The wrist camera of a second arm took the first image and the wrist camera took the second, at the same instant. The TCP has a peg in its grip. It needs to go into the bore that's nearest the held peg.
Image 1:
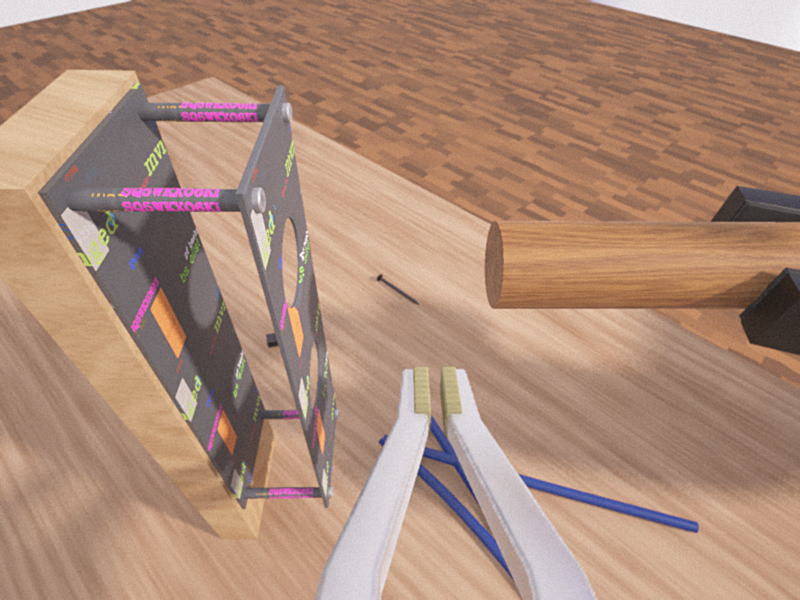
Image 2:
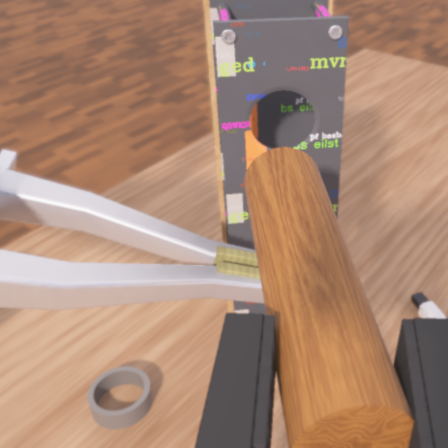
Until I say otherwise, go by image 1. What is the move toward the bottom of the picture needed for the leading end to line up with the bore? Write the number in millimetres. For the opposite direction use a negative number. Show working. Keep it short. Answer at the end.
Leading end at (493, 265), bore at (294, 263)
Gap along the axis ≈ 59.5 mm
Pushed straight in, it lands at (286, 264)
Its miss has a component of 1.6 px toward the bottom of the picture
Scale that way ≈ 3.37 px/mm
Offset = 1.6 / 3.37 = 0.5 mm
So: -0.5

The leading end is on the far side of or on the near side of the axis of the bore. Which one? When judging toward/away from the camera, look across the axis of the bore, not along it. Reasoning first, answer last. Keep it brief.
Image 1: leading end at (493, 265), bore at (294, 263)
Image 2: leading end at (282, 180), bore at (282, 122)
Let g be the gap along the axis, d the offset away from image 1's camera, and s the offset downward in image 1
s ≈ 0.5 mm
In image 1 it looks 56.1 mm out along the axis: 0.98 g + 0.2 d = 56.1
In image 2 it looks 18.4 mm out along the axis: 0.45 g + 0.76 d + 0.47 s = 18.4
Solving: g = 59.6 mm, d = -11.4 mm
So: near side

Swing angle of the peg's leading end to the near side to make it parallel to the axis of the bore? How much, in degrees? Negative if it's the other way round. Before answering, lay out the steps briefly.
If it were straight, the peg would be seen about 102° from end-on
It's seen about 102° from end-on
Its back end leans 102 - 102 = 0°
So: 0
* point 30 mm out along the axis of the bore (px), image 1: (391, 263)
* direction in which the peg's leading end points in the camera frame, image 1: [-1.00, 0.00, -0.03]
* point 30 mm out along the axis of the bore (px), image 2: (293, 155)
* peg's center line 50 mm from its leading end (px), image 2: (308, 278)
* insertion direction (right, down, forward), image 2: [-0.17, -0.56, 0.81]
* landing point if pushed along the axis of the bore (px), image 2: (262, 107)

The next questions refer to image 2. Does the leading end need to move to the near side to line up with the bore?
no
